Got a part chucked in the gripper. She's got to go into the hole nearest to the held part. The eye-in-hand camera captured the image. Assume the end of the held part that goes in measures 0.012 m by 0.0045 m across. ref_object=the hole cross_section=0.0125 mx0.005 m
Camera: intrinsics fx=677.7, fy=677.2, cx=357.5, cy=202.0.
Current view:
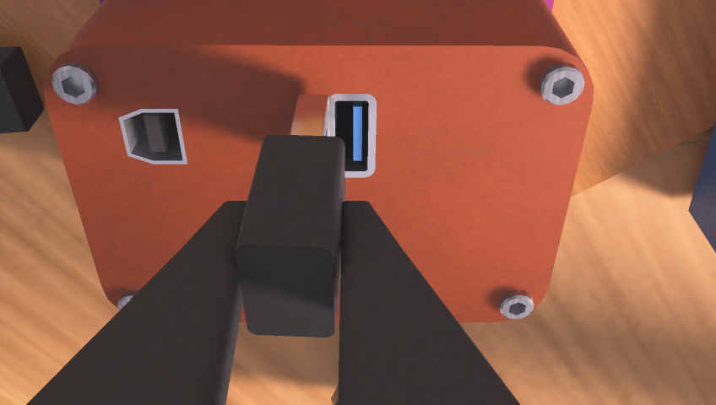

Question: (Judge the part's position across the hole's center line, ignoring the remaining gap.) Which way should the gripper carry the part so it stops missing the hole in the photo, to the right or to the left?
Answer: It should carry it to the right.
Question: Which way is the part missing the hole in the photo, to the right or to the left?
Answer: It's missing it to the left.
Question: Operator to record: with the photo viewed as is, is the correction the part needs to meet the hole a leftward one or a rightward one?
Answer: Rightward
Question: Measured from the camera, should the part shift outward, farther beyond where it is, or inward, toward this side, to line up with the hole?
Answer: Outward
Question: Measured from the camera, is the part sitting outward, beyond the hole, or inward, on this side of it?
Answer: Inward
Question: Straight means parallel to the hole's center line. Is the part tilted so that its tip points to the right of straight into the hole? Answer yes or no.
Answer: yes
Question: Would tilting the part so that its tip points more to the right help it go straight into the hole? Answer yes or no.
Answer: no
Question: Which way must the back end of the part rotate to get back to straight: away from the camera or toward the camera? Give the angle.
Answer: Toward the camera, 4°
